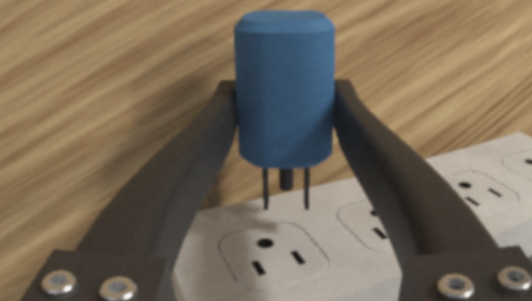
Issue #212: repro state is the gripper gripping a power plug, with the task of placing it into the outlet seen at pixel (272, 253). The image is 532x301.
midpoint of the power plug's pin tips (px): (286, 197)
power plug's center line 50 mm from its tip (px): (284, 46)
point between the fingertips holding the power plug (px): (285, 97)
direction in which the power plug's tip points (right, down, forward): [0.01, 0.96, 0.28]
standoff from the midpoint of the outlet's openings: 10.7 mm
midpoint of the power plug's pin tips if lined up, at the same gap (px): (271, 225)
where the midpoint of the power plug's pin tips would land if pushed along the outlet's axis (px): (286, 224)
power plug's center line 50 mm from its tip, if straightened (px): (285, 47)
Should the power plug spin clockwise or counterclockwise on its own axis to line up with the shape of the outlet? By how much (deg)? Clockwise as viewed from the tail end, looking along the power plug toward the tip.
counterclockwise, 23.0°
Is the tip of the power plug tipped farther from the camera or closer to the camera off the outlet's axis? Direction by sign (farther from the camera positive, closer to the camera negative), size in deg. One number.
-0.6
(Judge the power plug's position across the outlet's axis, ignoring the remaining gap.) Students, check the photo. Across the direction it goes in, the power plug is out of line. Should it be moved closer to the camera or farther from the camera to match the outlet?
Closer
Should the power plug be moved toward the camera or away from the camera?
toward the camera
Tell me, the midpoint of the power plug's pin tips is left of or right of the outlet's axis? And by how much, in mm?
right, 4.8 mm
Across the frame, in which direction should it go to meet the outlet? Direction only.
left
